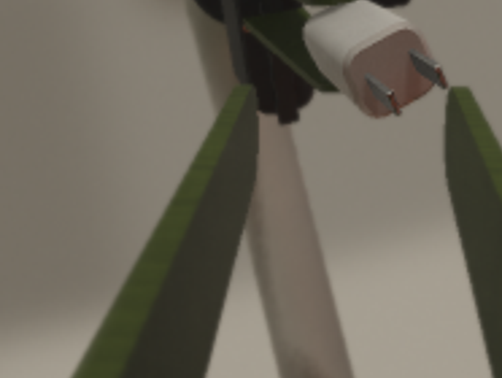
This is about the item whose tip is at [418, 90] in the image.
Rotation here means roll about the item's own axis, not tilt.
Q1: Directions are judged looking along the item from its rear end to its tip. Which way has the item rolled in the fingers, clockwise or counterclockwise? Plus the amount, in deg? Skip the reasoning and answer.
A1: Clockwise, 18.7 deg
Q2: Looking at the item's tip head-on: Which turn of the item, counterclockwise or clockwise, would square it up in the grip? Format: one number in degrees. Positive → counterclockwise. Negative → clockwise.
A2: -18.7
